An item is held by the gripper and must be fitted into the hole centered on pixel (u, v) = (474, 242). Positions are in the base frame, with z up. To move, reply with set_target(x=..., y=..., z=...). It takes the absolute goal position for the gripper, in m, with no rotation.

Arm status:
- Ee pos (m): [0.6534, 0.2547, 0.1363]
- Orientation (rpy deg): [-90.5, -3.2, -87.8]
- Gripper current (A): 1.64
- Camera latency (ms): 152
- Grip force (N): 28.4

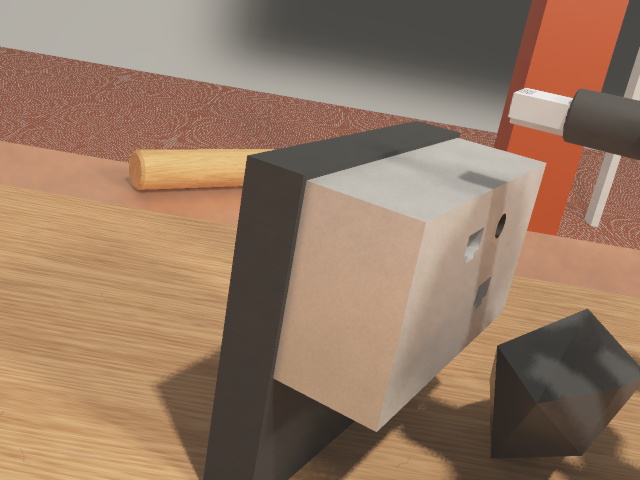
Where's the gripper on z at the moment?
0.1363 m
